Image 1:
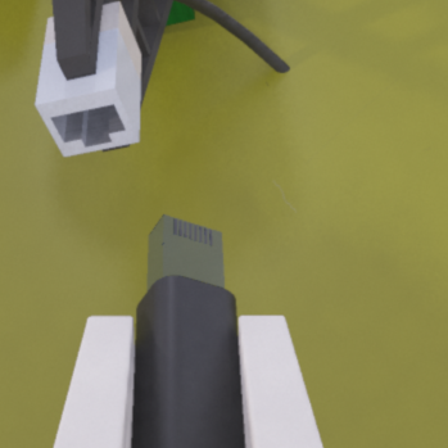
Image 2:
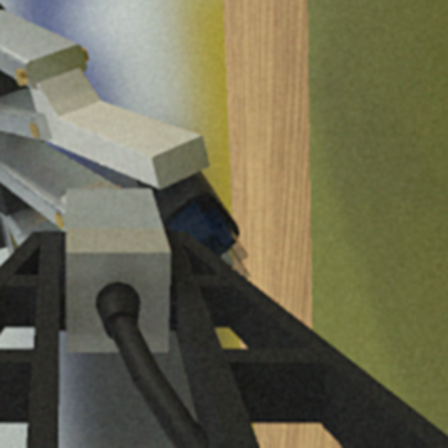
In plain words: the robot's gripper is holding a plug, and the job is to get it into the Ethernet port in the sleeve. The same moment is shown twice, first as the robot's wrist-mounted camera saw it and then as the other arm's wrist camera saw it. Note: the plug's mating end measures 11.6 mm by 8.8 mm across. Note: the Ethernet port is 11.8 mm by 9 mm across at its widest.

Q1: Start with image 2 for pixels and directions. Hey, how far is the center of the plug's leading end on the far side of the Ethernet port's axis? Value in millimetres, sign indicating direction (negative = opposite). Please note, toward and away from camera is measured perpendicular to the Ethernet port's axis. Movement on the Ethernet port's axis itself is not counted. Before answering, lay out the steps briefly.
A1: Image 2: tip at [217, 265], Ethernet port at [108, 230]
Image 1: tip at [185, 233], Ethernet port at [88, 123]
Let g be the gap along the axis, d the offset away from image 2's camera, and s the offset to the right in image 2
s ≈ 16.5 mm
In image 2 it looks -8.8 mm out along the axis: 0.4 g - 0.9 d + 0.14 s = -8.8
In image 1 it looks 18.3 mm out along the axis: 0.72 g - 0.08 d + 0.69 s = 18.3
Solving: g = 11.5 mm, d = 17.5 mm
So: +17.5

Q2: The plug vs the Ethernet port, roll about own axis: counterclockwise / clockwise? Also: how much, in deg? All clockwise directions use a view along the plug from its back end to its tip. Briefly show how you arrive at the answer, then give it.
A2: Across its tip, its midline runs from [199, 280] to [236, 250]
Matched to the Ethernet port, that would run from [193, 266] to [241, 265]
So it's rolled about 41° clockwise
So: 41° clockwise

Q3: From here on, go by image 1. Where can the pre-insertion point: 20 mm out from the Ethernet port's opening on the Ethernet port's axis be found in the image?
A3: [80, 213]

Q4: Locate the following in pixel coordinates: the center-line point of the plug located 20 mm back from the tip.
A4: [186, 327]

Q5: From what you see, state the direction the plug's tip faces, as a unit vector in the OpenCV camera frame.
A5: [0.01, -0.68, 0.73]

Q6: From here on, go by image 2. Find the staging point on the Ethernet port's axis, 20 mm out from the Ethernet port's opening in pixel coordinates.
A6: [102, 187]

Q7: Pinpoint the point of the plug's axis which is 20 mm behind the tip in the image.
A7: [193, 222]

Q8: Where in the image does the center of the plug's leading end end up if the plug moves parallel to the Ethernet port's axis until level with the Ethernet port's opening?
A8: [230, 296]

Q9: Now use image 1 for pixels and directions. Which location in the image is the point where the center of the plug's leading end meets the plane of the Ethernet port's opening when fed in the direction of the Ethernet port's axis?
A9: [183, 184]

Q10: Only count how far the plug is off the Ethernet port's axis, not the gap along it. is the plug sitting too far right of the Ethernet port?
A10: yes
